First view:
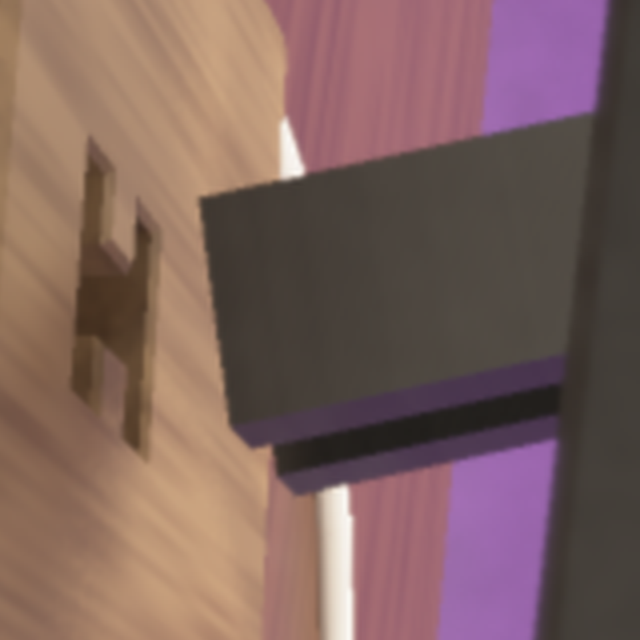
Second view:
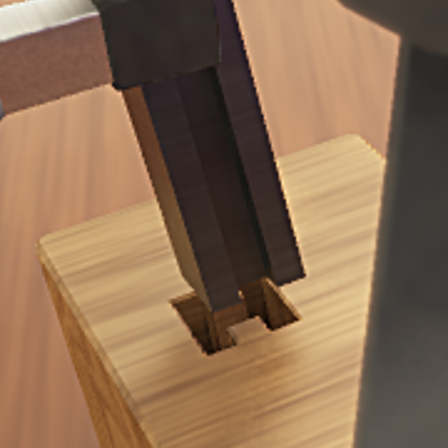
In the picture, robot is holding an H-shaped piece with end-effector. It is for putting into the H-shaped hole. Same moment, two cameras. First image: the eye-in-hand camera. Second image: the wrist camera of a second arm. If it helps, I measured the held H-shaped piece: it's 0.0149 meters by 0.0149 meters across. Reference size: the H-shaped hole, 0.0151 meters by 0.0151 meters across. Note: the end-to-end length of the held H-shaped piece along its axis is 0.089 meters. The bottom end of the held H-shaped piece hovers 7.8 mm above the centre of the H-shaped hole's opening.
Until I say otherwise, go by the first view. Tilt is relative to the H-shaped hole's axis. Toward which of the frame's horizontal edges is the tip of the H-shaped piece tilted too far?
Toward the bottom edge
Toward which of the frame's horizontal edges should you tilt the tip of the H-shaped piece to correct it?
Toward the top edge
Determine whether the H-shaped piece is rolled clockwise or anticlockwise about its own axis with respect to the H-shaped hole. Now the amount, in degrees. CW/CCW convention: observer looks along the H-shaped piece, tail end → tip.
1° clockwise
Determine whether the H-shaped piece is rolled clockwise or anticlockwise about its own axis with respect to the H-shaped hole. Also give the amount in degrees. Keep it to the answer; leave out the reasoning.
1° clockwise
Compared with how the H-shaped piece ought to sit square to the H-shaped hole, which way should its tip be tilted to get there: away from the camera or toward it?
Away from the camera
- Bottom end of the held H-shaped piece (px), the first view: [247, 351]
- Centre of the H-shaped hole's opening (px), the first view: [119, 303]
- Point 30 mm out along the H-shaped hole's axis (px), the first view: [602, 286]
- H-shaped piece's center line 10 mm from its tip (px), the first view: [405, 317]
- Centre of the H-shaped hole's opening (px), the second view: [234, 309]
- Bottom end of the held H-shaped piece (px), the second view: [242, 276]
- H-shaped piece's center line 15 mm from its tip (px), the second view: [216, 186]
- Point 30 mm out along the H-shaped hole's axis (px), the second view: [199, 143]
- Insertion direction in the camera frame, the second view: [0.04, 0.74, 0.67]
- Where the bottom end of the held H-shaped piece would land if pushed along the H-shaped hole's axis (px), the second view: [250, 316]
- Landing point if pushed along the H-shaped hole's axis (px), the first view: [123, 356]
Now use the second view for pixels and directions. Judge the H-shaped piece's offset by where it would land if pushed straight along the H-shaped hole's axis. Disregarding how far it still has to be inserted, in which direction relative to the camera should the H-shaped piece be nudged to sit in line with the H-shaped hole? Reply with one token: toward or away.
away
